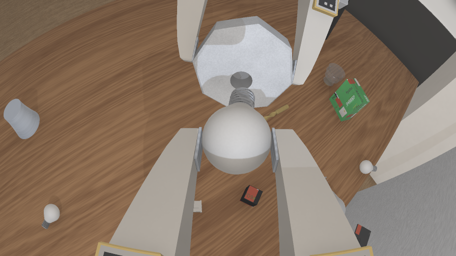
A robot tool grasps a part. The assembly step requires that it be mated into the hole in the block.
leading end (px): (242, 96)
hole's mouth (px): (241, 80)
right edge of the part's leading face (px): (254, 97)
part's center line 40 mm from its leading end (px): (232, 165)
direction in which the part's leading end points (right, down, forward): [0.13, -0.71, 0.69]
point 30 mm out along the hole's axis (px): (240, 114)
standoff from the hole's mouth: 26 mm
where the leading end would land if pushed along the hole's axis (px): (242, 69)

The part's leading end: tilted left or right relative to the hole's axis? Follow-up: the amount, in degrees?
right, 5°

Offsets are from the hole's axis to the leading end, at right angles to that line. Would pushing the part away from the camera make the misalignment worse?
No

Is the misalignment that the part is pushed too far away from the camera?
No
